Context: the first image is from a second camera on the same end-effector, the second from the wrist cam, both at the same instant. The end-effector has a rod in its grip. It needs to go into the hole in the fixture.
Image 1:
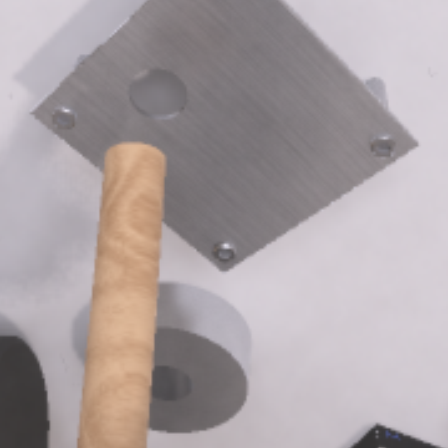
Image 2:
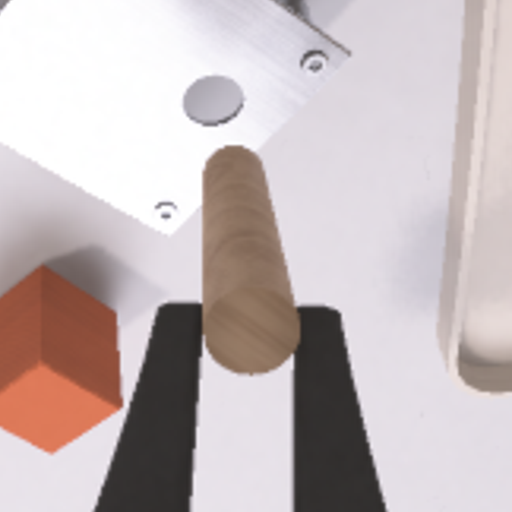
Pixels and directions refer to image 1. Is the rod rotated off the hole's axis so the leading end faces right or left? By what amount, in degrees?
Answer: 9° left

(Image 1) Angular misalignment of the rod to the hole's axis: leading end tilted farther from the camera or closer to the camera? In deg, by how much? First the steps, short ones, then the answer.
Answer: If it were straight, the rod would be seen about 36° from end-on
It's seen about 60° from end-on
Its tail end leans 60 - 36 = 24° farther from the camera, so its leading end points closer to the camera
Answer: 24° closer
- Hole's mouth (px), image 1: (158, 94)
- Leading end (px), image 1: (135, 158)
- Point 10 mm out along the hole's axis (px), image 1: (151, 120)
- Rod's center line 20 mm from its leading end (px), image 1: (127, 259)
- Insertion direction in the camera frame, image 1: [0.20, -0.67, 0.72]
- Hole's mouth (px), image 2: (213, 101)
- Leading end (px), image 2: (233, 175)
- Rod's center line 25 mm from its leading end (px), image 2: (238, 216)
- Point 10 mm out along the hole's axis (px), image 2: (219, 131)
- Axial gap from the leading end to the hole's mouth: 23.1 mm
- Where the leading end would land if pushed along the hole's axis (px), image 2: (218, 100)
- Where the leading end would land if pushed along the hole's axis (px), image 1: (153, 93)

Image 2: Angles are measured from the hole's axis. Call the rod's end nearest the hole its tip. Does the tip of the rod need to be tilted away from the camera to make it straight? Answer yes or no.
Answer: no

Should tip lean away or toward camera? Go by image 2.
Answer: toward
